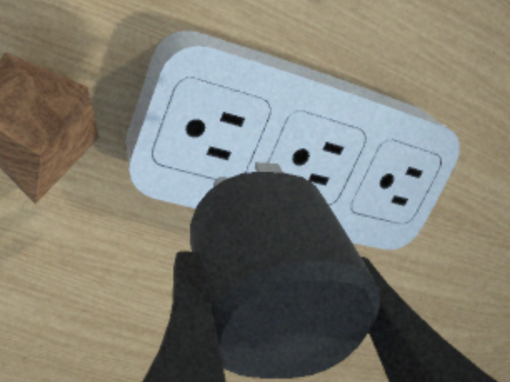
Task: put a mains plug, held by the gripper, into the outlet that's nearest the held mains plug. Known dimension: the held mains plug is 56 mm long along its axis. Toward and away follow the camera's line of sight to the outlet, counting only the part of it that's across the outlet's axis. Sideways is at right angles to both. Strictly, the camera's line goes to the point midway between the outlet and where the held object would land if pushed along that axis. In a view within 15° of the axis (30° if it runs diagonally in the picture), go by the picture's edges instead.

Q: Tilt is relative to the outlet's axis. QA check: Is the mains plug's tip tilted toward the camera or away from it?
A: The tip is tilted 2° away from the camera.
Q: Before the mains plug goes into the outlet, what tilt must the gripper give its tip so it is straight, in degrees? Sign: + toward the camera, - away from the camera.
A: +2°
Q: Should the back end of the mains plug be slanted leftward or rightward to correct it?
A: It should be slanted rightward.
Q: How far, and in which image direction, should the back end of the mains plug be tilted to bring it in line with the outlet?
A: 2° to the right
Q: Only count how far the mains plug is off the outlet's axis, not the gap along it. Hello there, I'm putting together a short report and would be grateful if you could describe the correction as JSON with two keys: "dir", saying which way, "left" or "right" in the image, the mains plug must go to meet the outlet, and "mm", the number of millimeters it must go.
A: {"dir": "left", "mm": 1.3}
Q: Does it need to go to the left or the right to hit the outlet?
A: left
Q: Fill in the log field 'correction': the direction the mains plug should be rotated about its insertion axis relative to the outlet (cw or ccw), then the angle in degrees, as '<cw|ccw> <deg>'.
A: cw 12
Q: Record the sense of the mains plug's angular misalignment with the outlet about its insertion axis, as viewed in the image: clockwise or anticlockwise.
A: anticlockwise
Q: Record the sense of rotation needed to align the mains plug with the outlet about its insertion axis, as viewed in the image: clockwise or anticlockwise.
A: clockwise
